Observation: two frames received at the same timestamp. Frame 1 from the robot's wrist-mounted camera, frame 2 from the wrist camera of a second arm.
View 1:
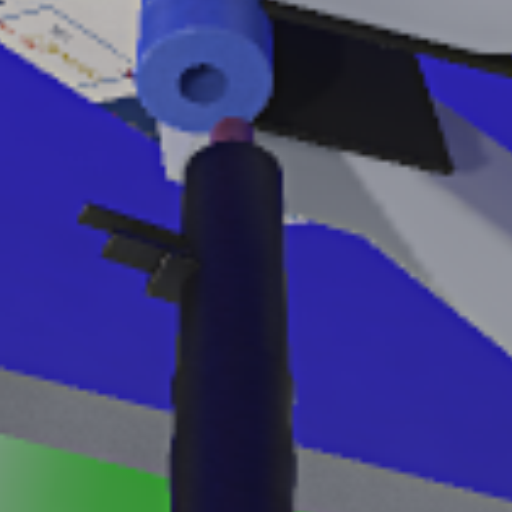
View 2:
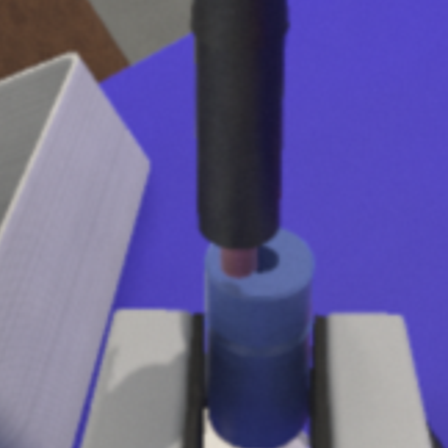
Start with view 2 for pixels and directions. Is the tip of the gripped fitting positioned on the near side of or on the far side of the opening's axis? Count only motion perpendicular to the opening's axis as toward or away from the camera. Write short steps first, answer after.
View 2: tip at [238, 266], opening at [259, 259]
View 1: tip at [232, 133], opening at [203, 84]
Let g be the gap along the axis, d the offset away from view 2's camera, and s the offset to the right in view 2
s ≈ -2.3 mm
In view 2 it looks -0.8 mm out along the axis: 0.75 g + 0.66 d + 0.01 s = -0.8
In view 1 it looks 2.8 mm across the axis (right is positive): -0.93 d + 0.37 s = 2.8
Solving: g = 2.4 mm, d = -3.9 mm
=> Near side
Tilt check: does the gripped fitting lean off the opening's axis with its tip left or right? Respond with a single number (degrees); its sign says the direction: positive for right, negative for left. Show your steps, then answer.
Tip at [238, 266]
30 mm back along its center line: [239, 27]
If it were straight, that would be at [239, 26]
The difference has a component of 0.2 px right
At about 10.36 px/mm, that's 0.2 / 10.36 = 0.0 mm
Its back end leans asin(0.0 / 30) = 0° that way
=> 0
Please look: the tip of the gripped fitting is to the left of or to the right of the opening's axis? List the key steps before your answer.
Tip at [238, 266], opening at [259, 259]
Gap along the axis ≈ 2.4 mm
Pushed straight in, it lands at [238, 283]
Its miss has a component of 20.8 px left
Scale that way ≈ 8.93 px/mm
Offset = 20.8 / 8.93 = 2.3 mm
=> Left
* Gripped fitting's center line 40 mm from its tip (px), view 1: [232, 488]
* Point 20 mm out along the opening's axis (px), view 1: [198, 237]
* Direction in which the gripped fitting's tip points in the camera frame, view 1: [0.02, -0.56, 0.83]
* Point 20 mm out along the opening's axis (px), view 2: [261, 111]
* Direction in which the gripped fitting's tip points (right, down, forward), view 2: [-0.01, 0.89, 0.45]
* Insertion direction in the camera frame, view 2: [-0.01, 0.89, 0.45]
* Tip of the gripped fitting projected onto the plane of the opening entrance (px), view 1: [232, 116]
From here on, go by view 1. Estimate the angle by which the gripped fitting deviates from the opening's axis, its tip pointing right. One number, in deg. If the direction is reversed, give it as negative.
0
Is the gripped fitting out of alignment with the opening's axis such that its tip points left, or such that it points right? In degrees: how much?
0 degrees
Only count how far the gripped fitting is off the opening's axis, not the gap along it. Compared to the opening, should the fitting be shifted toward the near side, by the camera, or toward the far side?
Toward the near side, 3.6 mm.
